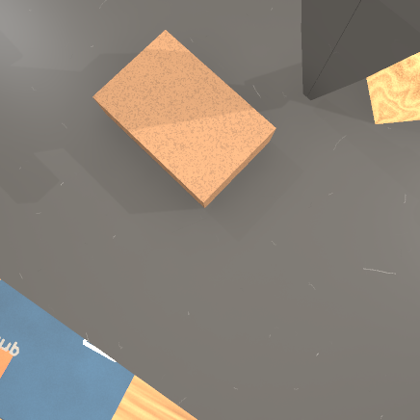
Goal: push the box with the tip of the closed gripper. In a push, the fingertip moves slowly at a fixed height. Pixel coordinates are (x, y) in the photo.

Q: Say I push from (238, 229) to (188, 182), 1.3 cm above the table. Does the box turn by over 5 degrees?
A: Yes
